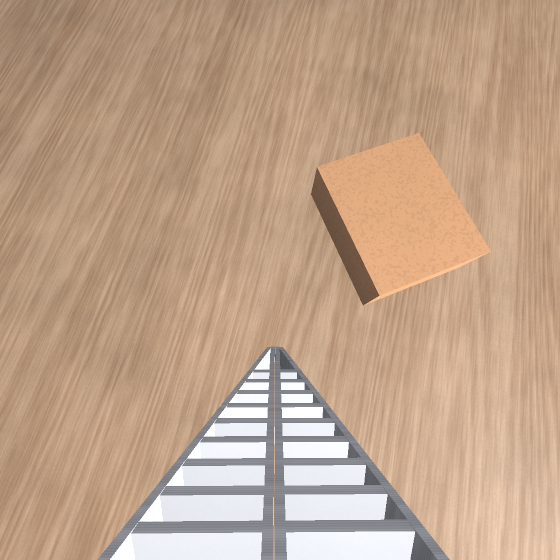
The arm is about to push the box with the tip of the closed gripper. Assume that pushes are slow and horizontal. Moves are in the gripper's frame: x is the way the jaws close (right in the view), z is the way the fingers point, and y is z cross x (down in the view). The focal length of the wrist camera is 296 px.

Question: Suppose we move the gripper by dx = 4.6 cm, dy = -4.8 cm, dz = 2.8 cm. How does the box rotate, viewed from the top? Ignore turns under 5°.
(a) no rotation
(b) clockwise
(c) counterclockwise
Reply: a
